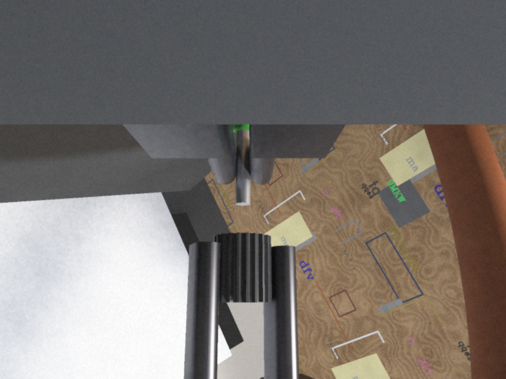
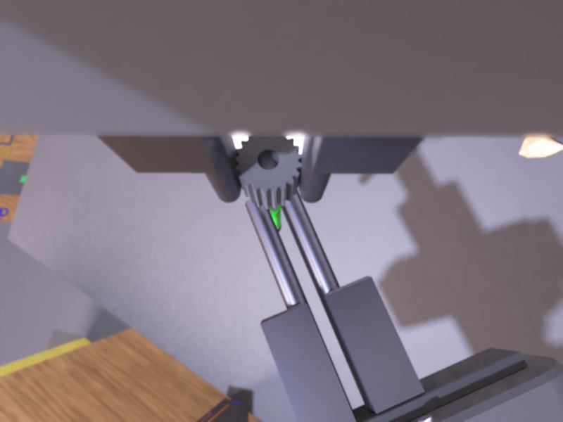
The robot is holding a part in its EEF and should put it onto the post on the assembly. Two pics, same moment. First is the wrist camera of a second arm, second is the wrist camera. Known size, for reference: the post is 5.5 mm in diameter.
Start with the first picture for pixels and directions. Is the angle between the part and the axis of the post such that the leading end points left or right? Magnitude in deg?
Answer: 0°
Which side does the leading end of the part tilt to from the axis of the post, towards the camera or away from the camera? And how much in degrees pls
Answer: 0°
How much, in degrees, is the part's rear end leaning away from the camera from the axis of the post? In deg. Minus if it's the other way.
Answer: 0
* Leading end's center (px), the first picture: (242,236)
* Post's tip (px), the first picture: (242,204)
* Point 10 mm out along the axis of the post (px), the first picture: (242,231)
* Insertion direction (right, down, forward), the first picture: [0.00, -0.97, 0.26]
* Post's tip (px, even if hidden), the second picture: (270,189)
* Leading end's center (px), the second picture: (270,181)
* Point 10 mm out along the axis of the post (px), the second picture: (270,182)
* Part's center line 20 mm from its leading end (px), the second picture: (268,162)
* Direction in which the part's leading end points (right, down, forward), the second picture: [0.00, 0.22, 0.98]
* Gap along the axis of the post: 12 mm
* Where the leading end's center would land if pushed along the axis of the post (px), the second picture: (270,189)
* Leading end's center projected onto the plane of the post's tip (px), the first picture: (242,204)
